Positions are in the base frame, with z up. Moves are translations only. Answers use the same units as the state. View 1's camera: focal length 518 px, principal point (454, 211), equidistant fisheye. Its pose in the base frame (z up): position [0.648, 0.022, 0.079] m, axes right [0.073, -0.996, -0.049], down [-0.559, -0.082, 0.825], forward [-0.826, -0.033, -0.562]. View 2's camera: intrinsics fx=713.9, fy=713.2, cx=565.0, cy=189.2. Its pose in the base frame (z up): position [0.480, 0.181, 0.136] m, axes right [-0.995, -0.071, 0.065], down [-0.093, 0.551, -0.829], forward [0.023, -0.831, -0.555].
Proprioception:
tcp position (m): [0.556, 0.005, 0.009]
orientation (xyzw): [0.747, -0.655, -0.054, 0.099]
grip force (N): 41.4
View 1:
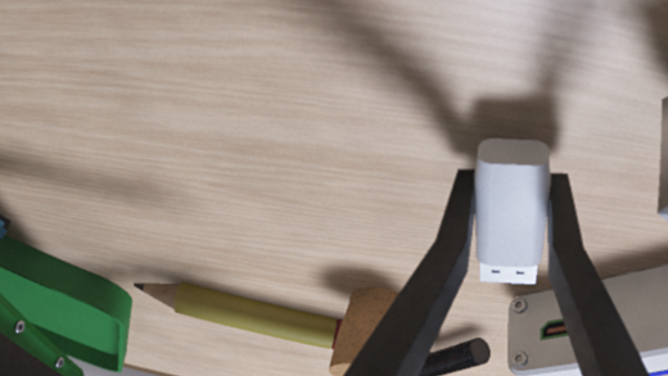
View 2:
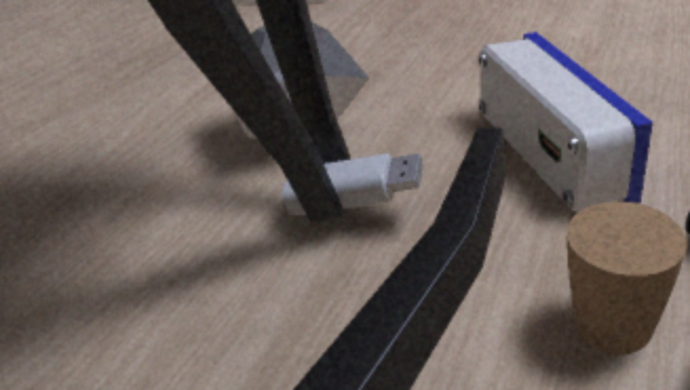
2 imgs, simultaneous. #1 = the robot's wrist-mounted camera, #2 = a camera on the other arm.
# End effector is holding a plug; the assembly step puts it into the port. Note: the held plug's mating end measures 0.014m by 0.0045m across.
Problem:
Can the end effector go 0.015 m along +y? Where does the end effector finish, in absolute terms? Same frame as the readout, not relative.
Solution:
[0.556, 0.020, 0.009]

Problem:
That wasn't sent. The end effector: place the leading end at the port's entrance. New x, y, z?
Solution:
[0.519, -0.020, 0.007]
